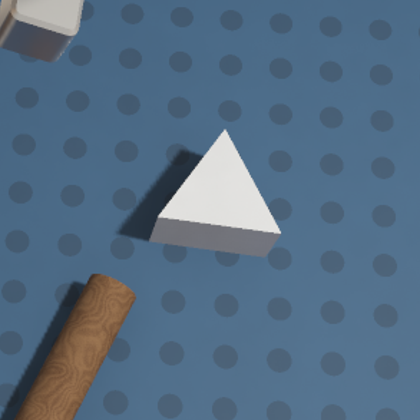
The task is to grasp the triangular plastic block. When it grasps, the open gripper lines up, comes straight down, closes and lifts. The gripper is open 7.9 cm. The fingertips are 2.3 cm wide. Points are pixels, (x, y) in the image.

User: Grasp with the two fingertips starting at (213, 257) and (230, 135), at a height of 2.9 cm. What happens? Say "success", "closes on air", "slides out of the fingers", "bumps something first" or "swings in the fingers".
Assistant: success
